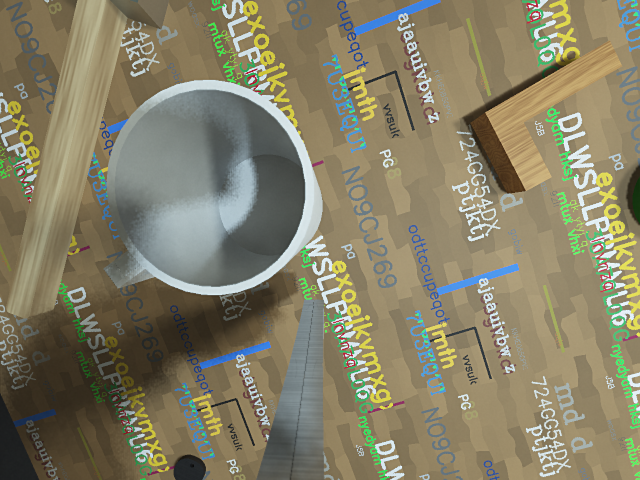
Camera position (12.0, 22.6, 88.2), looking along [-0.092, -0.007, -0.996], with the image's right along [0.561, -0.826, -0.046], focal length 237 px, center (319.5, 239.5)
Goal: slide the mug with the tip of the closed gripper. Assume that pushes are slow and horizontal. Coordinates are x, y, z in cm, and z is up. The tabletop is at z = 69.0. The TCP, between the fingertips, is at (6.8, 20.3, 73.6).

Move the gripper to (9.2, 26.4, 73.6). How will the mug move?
It slides along with almost no turn.

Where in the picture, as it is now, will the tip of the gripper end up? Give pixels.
(256, 224)

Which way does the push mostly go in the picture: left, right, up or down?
up

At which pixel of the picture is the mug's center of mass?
(245, 207)

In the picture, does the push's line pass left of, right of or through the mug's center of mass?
Through it
